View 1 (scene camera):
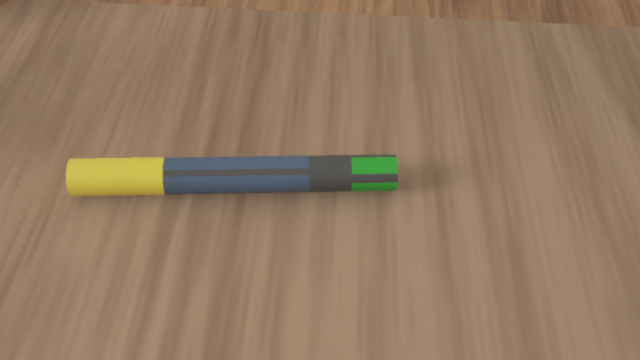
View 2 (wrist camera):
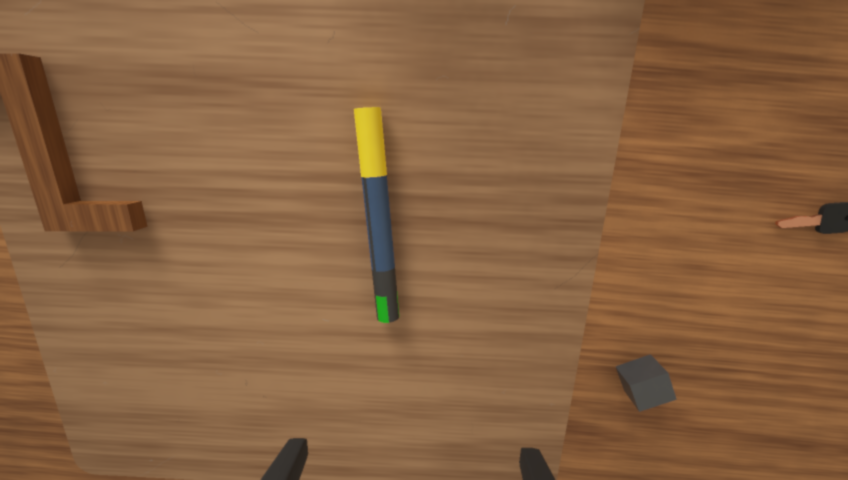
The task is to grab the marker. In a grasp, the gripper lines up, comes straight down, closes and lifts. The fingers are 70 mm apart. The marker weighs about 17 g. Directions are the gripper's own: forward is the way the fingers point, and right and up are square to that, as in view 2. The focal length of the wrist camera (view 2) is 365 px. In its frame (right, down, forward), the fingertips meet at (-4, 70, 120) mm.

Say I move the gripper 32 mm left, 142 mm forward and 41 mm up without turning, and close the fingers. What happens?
It's held firmly, and lifts cleanly.

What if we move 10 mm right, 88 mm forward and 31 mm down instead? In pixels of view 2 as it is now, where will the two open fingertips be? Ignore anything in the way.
(377, 364) and (497, 369)

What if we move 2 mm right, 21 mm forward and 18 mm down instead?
(333, 438) and (509, 445)

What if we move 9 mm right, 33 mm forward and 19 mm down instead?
(355, 418) and (518, 424)

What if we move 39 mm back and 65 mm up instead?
(210, 340) and (606, 354)

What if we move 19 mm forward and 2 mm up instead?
(324, 398) and (509, 406)

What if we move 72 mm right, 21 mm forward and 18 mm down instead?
(508, 444) and (687, 452)

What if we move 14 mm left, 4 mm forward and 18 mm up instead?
(267, 391) and (479, 399)
